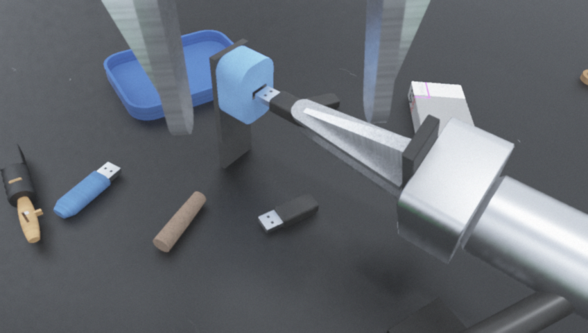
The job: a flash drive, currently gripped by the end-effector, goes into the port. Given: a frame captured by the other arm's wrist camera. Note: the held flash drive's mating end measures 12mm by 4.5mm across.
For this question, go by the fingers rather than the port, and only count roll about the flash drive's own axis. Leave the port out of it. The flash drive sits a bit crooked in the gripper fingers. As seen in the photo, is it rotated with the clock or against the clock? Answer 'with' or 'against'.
with

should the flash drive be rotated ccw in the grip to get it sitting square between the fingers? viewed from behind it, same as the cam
yes
